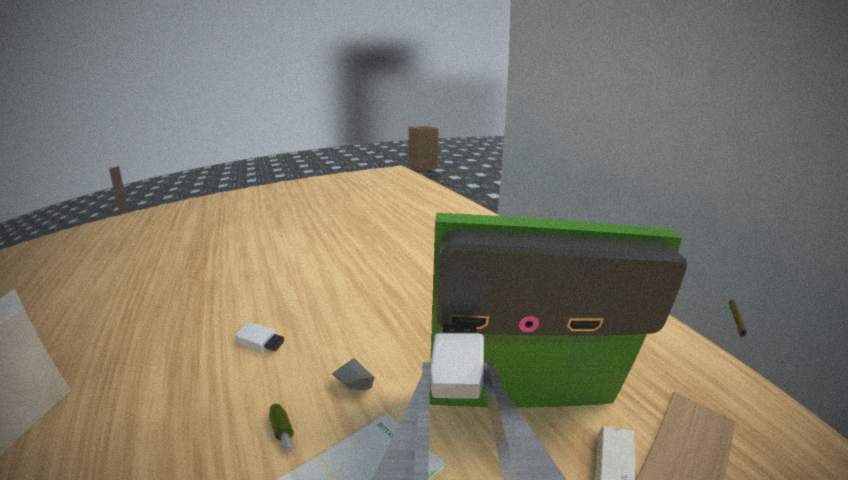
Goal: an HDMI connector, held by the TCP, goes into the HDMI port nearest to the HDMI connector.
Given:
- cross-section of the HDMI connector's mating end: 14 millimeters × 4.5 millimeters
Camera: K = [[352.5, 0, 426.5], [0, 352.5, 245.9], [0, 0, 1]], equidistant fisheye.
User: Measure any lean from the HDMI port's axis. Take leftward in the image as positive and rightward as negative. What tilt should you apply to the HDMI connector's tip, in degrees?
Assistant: 2°
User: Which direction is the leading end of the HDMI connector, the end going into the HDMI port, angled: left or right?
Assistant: right
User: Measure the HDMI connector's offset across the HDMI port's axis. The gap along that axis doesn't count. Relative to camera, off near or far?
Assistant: Far
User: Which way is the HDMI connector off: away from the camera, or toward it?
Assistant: away
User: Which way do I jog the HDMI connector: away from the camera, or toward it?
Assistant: toward
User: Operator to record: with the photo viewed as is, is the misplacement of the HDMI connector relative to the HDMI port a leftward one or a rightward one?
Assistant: Leftward
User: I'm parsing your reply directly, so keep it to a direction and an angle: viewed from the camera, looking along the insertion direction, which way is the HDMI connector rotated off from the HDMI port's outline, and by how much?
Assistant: counterclockwise 5°
